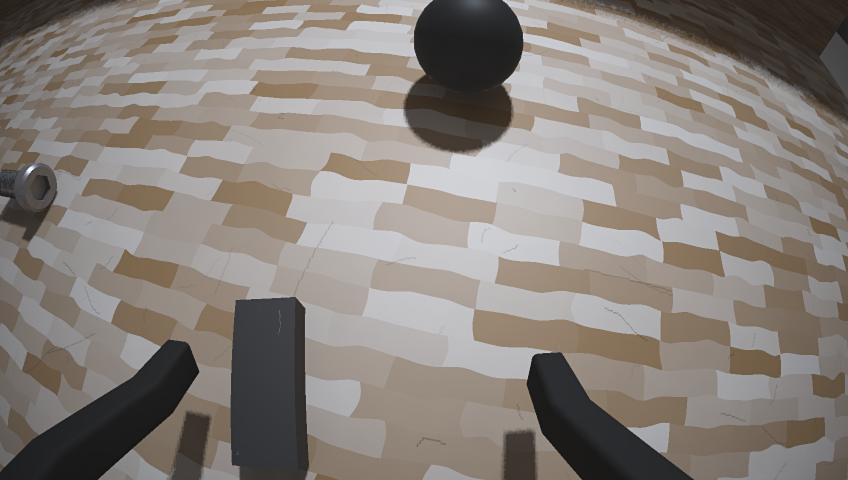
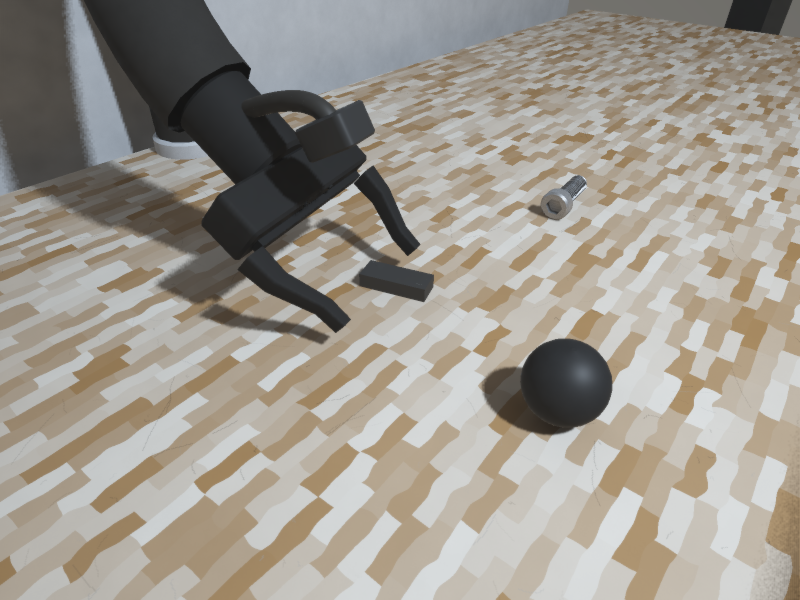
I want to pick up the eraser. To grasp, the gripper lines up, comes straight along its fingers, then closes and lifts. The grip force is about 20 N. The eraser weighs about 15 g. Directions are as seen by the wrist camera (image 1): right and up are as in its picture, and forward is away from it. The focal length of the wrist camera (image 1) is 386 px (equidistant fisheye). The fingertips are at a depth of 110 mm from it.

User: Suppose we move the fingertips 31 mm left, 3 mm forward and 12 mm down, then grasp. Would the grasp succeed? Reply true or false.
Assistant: true

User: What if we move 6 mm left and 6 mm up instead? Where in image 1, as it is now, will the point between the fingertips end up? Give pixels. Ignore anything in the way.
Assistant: (330, 352)
